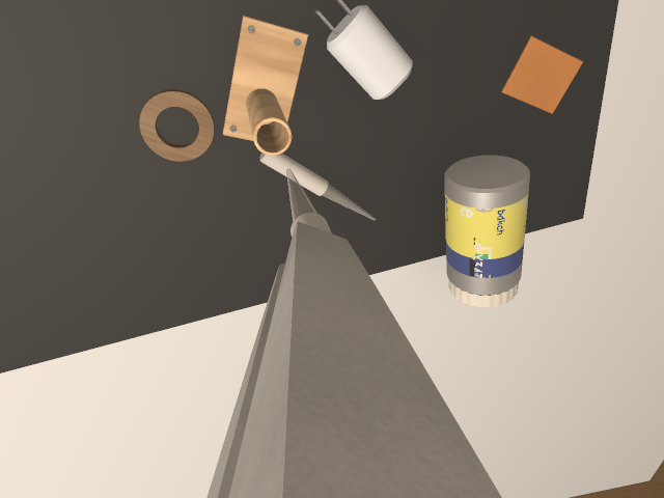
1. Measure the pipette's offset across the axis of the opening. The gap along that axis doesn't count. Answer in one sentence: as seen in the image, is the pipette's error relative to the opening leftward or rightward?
Its error is rightward.

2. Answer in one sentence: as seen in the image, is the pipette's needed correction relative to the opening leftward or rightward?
Its needed correction is leftward.

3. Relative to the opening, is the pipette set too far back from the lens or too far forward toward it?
Too far forward toward the lens, 4 mm.

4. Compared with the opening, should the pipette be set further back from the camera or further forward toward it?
Further back

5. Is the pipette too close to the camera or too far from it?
Too close
